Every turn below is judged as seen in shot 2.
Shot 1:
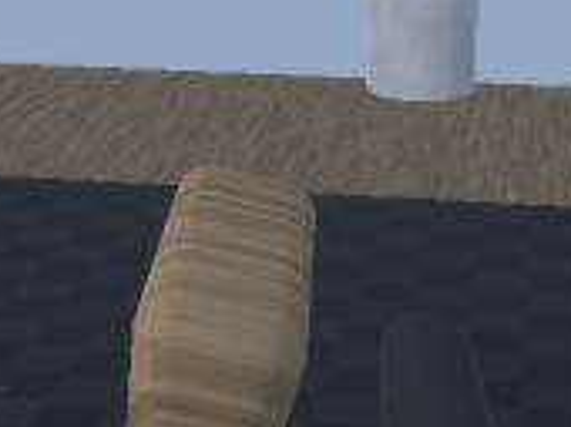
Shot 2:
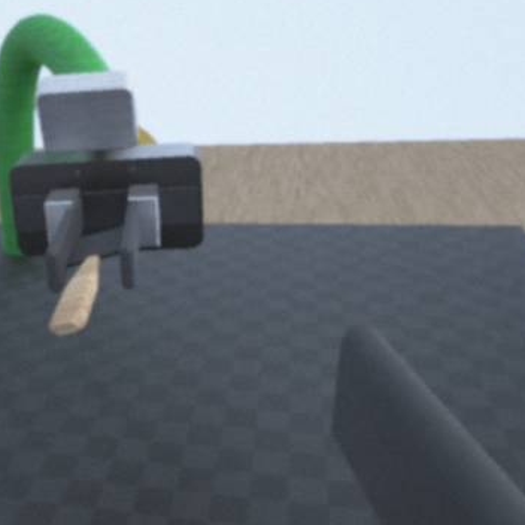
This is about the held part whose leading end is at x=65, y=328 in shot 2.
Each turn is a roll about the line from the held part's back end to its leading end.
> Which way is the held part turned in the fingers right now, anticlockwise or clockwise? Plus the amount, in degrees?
Anticlockwise, 13°
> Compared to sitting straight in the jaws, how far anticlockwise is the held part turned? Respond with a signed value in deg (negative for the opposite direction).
13
